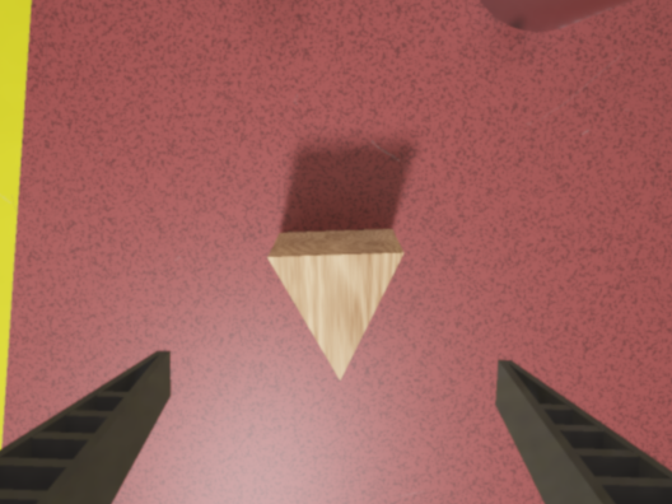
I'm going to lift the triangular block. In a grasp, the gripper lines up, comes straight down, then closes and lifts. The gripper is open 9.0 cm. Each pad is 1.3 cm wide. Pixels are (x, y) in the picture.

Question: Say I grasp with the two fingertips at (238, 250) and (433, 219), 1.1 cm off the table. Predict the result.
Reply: It's held firmly, and lifts cleanly.
